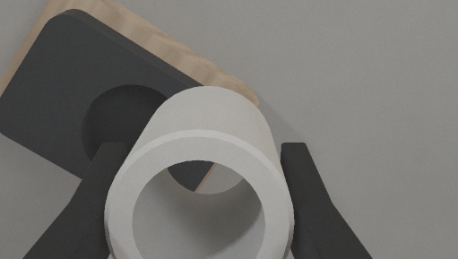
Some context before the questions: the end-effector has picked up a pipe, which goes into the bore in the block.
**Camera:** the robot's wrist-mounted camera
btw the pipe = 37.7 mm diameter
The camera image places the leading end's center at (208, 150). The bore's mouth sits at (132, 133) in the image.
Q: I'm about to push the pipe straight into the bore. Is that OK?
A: Not yet. Tilt the pipe's tail end 5° to the right and 4° away from the viewer, pivoting on its leading end. Shift the pipe 24.9 mm to the left and 14.6 mm away from the viewer. Then slide it straight in.
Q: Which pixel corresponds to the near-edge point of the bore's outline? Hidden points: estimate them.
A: (137, 84)
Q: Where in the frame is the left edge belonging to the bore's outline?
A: (81, 129)
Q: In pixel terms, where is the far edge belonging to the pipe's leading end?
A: (200, 212)
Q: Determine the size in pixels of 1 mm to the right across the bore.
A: 2.7
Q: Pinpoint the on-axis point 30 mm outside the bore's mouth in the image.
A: (122, 167)
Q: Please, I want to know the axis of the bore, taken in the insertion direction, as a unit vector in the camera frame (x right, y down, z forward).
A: [-0.06, -0.19, 0.98]
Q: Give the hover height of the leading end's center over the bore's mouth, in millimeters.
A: 45.1
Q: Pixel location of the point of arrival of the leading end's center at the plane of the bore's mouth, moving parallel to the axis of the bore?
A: (203, 103)
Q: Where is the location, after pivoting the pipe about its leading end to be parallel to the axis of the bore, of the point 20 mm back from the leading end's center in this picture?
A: (211, 181)
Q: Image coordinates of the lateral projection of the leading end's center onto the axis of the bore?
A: (116, 190)
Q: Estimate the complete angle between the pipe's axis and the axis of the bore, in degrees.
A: 7
